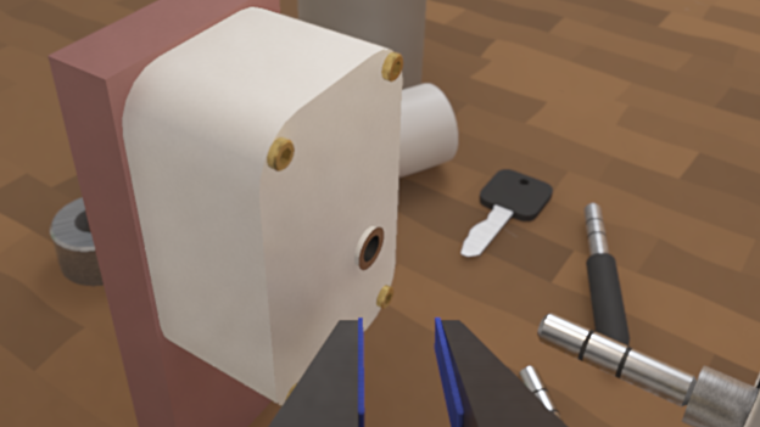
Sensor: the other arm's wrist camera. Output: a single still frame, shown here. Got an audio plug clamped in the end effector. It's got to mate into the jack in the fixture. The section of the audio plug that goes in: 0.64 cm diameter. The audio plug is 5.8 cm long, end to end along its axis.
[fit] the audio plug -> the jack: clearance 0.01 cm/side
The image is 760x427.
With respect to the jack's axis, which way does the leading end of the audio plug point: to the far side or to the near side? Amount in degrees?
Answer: 0°
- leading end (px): [541, 325]
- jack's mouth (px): [371, 248]
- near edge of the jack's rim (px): [366, 246]
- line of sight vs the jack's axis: 67°
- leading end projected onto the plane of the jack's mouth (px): [369, 247]
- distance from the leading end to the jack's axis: 1.1 mm
